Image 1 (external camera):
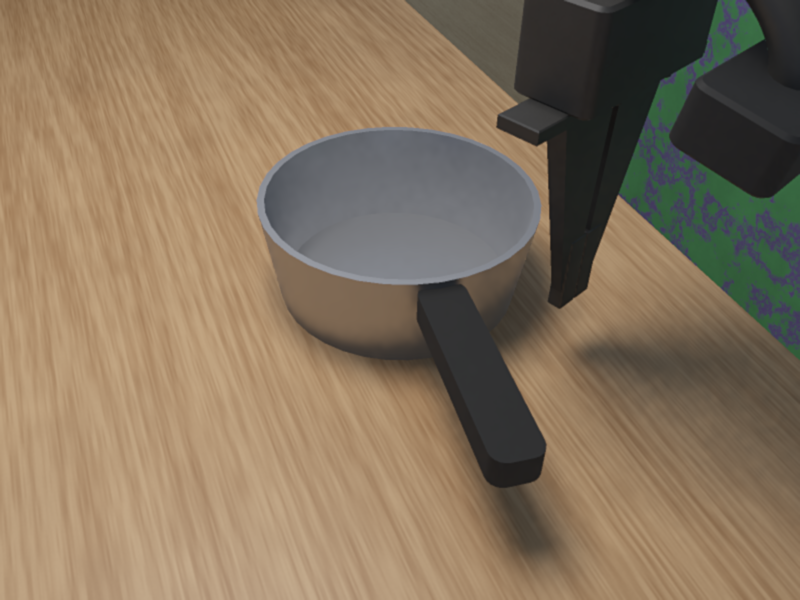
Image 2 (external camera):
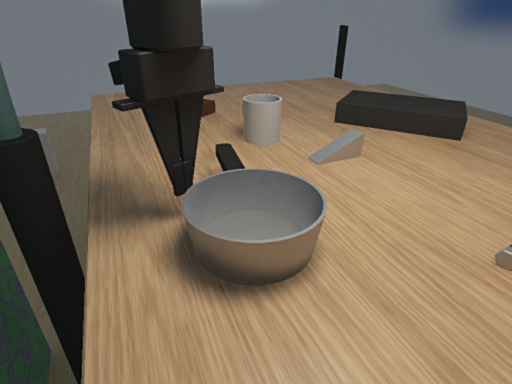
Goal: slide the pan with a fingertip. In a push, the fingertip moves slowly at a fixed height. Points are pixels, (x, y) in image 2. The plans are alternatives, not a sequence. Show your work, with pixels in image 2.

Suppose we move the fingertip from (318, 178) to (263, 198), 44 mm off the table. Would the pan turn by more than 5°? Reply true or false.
Center of mass: (252, 223)
Looking along the push, its line passes 2 mm right of the center of mass.
That leaves almost no lever to turn it.
Answer: false

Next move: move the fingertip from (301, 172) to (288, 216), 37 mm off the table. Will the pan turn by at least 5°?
Center of mass: (252, 223)
Looking along the push, its line passes 37 mm left of the center of mass.
Pushing on the left turns it clockwise.
Answer: Yes

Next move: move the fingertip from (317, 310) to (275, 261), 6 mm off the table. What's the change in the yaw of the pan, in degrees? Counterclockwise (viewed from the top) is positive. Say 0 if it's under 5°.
Center of mass: (252, 223)
The line of the push goes through the center of mass.
That leaves almost no lever to turn it.
Answer: 0
